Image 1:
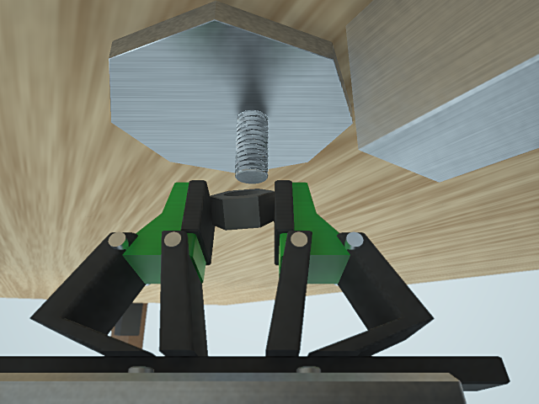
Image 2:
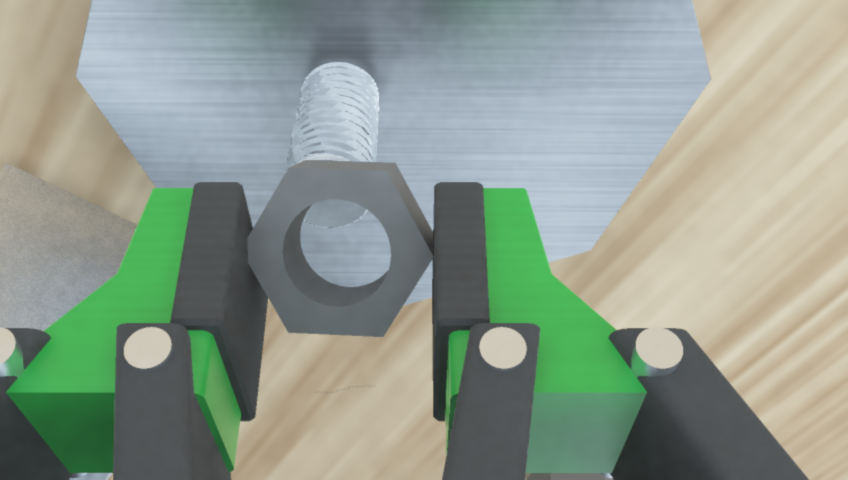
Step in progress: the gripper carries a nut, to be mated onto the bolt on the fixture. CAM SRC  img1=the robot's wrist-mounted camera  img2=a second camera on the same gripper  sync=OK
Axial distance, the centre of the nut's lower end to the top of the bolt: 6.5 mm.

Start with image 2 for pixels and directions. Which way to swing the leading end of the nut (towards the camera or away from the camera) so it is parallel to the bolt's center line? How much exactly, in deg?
29° towards
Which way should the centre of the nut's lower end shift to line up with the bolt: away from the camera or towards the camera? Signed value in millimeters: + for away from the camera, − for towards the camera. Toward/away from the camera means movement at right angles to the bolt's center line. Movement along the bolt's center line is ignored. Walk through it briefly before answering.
Image 2: leading end at [349, 238], bolt at [328, 194]
Image 1: leading end at [241, 193], bolt at [251, 177]
Let g be the gap along the axis, d the offset away from image 2's camera, and s the offset to the right in image 2
s ≈ 3.3 mm
In image 2 it looks 5.0 mm out along the axis: 0.61 g + 0.8 d - 0.02 s = 5.0
In image 1 it looks 5.3 mm out along the axis: 0.91 g - 0.41 d - 0.03 s = 5.3
Solving: g = 6.5 mm, d = 1.3 mm
=> -1.3
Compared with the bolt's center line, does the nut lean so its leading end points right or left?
Right
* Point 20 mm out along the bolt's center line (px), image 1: [250, 232]
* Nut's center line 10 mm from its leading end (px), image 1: [244, 221]
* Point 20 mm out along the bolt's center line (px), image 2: [314, 301]
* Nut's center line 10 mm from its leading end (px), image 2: [336, 253]
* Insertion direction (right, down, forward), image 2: [0.00, -0.64, 0.77]
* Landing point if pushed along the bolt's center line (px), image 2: [352, 206]
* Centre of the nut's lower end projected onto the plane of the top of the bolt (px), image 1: [242, 175]
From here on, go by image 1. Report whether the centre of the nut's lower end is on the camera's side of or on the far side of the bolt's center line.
Camera's side
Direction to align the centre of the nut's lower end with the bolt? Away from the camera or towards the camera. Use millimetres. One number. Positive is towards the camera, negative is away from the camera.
-1.6
